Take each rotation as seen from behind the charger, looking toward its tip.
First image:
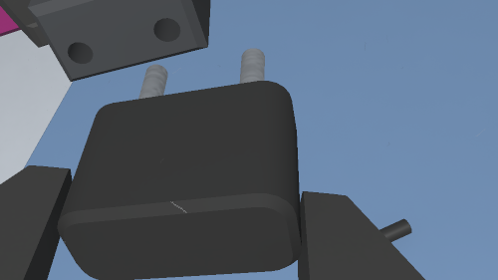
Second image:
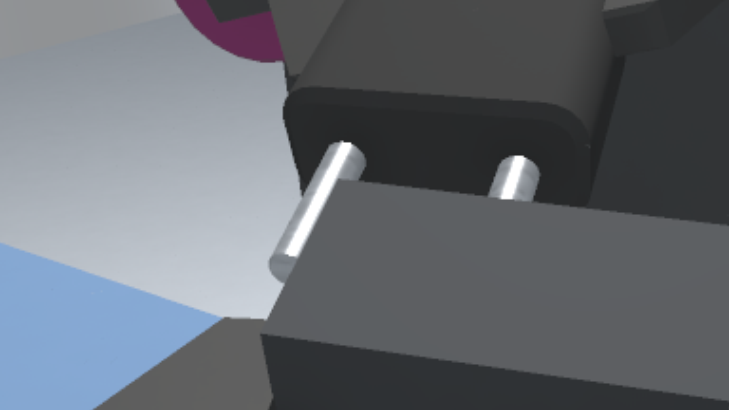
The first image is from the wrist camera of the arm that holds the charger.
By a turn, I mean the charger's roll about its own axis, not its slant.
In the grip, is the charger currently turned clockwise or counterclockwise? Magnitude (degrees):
Counterclockwise, 16 degrees
